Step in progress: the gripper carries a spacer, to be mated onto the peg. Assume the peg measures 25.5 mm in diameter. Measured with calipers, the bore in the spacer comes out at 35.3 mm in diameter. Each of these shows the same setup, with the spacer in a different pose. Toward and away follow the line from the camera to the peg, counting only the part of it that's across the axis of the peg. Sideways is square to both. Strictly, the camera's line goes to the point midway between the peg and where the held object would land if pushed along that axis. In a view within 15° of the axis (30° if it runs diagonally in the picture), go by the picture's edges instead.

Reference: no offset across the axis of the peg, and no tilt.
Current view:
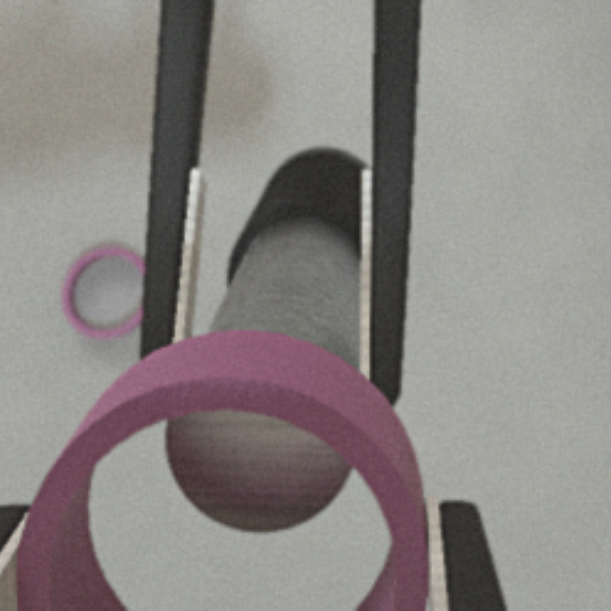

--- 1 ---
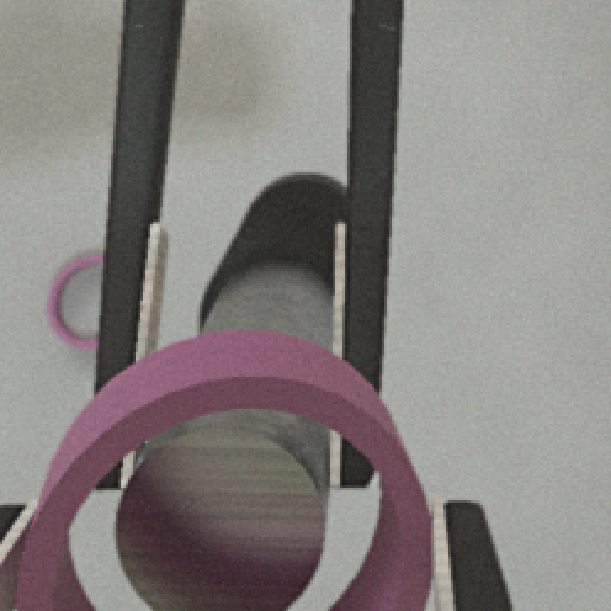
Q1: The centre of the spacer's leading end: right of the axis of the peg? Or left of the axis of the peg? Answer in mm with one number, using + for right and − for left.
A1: 0.4

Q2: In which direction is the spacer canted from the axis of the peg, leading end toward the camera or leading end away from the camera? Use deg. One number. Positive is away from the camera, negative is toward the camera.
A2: 4

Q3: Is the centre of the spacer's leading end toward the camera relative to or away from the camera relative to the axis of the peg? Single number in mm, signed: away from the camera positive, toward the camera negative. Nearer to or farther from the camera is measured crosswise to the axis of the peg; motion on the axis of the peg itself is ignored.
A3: -6.4
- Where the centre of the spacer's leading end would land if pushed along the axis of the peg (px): (237, 482)

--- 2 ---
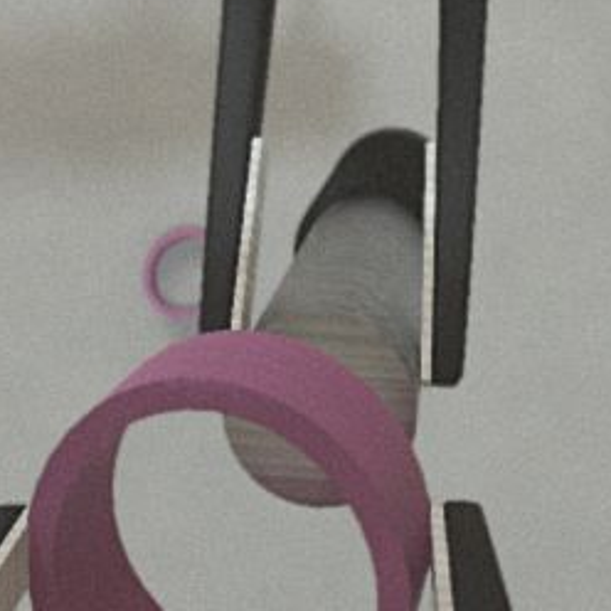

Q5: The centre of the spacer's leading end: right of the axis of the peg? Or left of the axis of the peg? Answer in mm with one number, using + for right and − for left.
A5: -3.3

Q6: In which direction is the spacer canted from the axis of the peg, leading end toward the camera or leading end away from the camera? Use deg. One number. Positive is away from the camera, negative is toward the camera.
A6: -3

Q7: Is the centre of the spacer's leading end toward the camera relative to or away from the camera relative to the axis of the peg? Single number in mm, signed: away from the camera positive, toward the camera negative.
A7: 6.6
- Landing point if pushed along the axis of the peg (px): (277, 448)

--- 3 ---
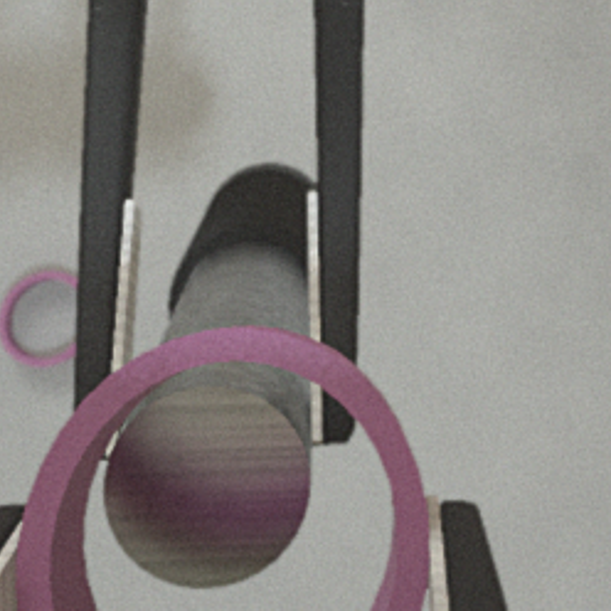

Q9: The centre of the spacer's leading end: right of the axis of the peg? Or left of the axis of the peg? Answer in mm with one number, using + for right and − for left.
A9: 4.5

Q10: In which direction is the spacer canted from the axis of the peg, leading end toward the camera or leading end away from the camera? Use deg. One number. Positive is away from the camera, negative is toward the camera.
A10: 19

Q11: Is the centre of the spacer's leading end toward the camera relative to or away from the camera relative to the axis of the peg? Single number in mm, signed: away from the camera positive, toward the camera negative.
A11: -2.0
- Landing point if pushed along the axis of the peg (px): (246, 477)

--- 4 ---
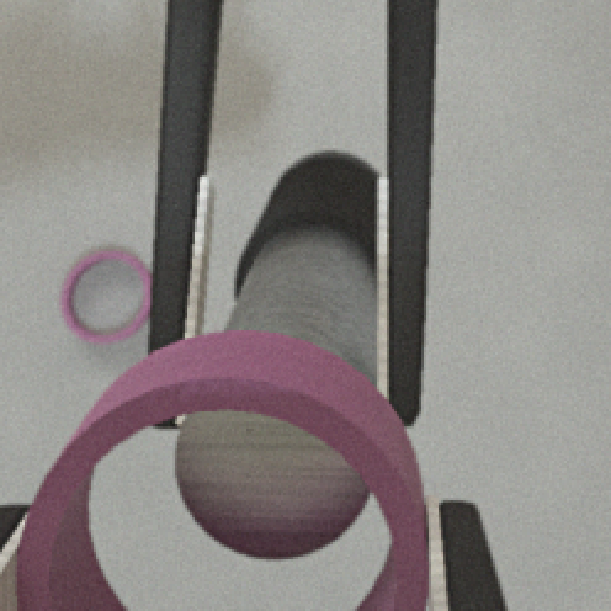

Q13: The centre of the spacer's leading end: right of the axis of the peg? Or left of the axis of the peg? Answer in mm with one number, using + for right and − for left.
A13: -2.6

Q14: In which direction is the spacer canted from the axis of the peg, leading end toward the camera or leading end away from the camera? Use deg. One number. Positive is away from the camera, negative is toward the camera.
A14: 0

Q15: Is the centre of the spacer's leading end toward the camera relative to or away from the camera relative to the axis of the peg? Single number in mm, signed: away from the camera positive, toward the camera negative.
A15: 0.7
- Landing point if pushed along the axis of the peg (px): (254, 462)

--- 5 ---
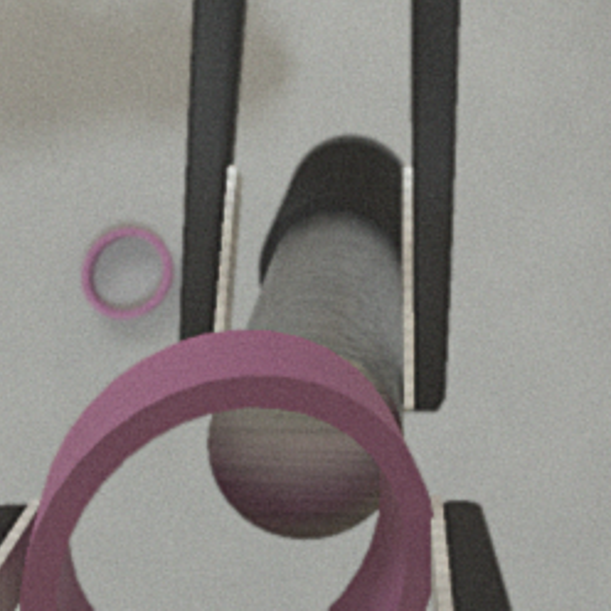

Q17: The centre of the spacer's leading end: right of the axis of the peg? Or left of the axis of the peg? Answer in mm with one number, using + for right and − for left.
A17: -7.1

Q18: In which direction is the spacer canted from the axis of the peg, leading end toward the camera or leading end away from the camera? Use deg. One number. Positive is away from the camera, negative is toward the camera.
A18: 5

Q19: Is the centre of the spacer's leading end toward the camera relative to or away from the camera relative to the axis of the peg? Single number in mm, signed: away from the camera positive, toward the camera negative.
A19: 1.9
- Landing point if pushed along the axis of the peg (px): (249, 446)
